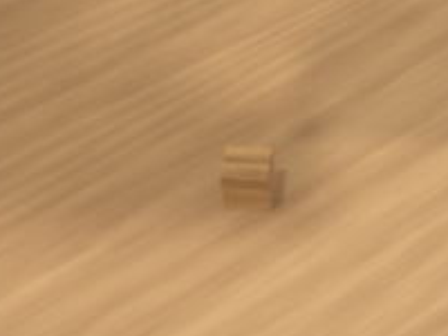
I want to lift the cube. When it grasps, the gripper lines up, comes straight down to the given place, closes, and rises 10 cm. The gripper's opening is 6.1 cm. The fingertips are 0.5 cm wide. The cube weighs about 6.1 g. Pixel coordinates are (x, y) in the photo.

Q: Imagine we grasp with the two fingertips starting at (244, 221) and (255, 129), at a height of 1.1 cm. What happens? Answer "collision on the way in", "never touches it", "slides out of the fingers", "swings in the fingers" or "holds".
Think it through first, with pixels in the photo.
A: Way in: clear.
The fingers overlap it by 1.0 cm from their tips.
Width at the pads: 2.1 cm
Once gripped, the pads press on it head-on.
Weight: about 6.1 g
Center of mass: (248, 178), 0.1 cm horizontally from the middle of where it's gripped
The pads can hold that.
Answer: holds
